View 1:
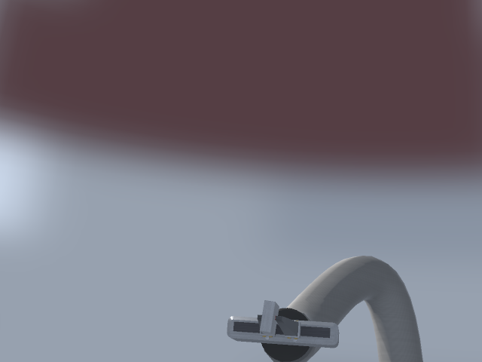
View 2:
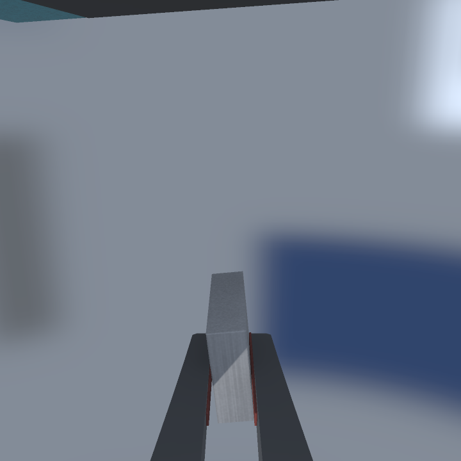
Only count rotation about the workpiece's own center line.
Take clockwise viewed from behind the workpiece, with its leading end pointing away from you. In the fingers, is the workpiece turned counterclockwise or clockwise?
Counterclockwise
